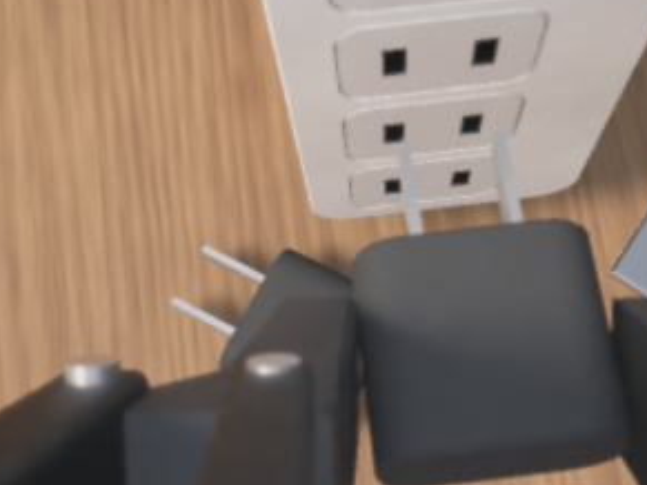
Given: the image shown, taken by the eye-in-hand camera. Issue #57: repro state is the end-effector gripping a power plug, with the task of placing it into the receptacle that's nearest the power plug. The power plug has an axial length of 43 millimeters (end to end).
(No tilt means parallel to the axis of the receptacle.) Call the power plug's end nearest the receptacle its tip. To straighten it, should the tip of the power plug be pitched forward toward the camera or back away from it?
The tip should be pitched forward toward the camera.
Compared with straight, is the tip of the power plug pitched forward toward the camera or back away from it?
The tip is pitched back away from the camera.
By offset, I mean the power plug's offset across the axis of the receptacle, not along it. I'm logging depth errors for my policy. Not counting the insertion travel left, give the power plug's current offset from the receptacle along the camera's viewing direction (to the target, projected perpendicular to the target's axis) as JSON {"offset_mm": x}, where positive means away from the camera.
{"offset_mm": -1}
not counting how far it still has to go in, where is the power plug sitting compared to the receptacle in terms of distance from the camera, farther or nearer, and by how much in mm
nearer, 1 mm
